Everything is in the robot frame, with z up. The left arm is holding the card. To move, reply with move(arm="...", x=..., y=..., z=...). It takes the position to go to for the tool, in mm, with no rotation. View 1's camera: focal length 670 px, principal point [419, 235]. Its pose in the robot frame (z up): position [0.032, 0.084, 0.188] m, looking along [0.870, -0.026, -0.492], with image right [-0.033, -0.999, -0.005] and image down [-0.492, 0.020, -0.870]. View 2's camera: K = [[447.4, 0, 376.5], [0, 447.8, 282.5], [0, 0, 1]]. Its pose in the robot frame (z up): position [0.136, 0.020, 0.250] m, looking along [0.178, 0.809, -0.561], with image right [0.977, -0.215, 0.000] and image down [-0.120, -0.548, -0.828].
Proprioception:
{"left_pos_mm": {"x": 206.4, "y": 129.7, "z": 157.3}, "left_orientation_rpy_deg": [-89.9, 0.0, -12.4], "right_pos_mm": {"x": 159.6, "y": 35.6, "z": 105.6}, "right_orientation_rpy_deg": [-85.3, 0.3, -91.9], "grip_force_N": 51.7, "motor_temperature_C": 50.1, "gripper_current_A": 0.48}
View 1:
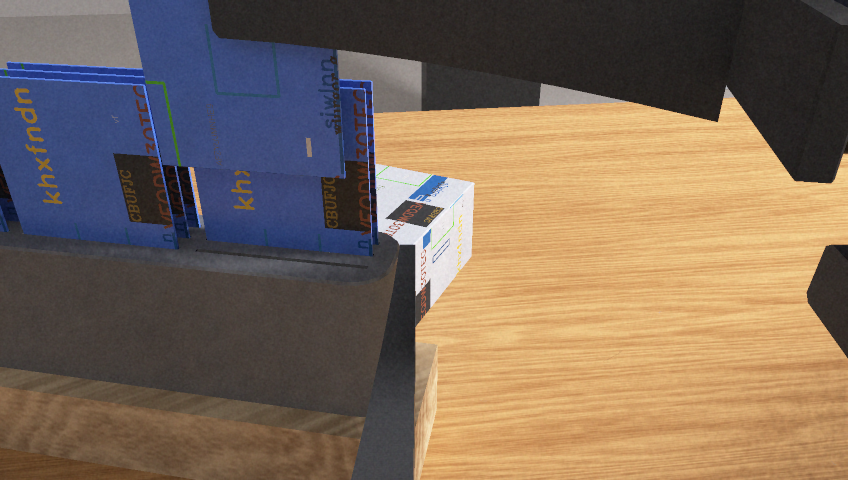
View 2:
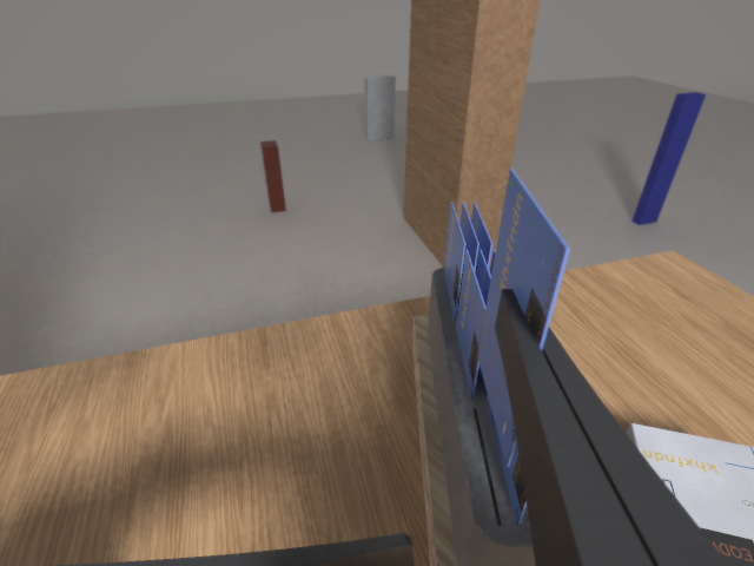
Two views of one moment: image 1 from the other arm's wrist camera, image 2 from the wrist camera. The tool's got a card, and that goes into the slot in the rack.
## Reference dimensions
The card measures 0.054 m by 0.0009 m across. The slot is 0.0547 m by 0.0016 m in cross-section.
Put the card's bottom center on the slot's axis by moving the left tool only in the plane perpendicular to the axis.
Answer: move(arm="left", x=206.1, y=125.0, z=157.3)

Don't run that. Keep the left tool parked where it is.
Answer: move(arm="left", x=206.4, y=129.7, z=157.3)
